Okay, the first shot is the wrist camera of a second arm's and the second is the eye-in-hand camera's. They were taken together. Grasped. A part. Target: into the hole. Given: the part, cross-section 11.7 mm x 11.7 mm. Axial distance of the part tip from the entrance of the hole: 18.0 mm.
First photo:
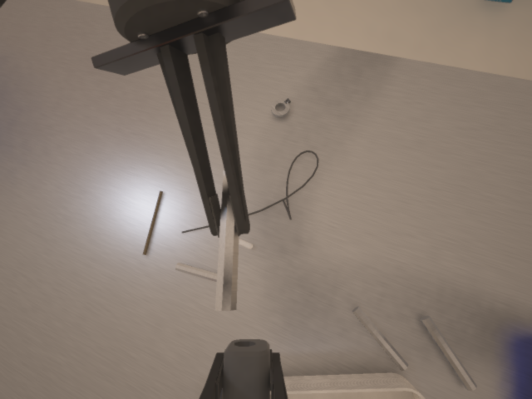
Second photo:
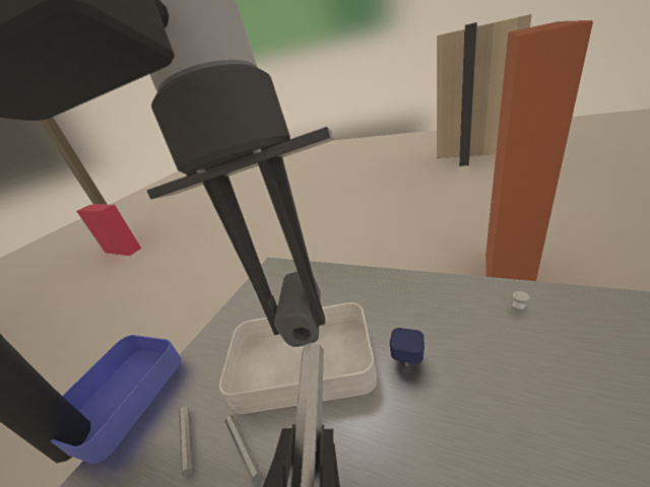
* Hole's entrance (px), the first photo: (244, 343)
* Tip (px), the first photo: (225, 309)
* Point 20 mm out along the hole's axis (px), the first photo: (245, 304)
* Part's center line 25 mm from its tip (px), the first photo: (227, 263)
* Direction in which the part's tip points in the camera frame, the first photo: [0.00, 0.95, -0.31]
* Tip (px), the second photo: (312, 349)
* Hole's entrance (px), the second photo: (301, 334)
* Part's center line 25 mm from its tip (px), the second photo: (310, 391)
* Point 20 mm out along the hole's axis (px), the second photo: (298, 361)
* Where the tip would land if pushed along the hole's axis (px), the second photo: (314, 325)
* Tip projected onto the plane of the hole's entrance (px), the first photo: (223, 346)
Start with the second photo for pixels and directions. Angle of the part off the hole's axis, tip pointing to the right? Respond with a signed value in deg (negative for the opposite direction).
0.0
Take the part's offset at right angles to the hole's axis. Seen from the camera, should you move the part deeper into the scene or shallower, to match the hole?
Deeper
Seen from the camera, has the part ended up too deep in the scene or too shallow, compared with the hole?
Too shallow
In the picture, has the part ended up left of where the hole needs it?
No
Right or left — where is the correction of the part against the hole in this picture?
Left
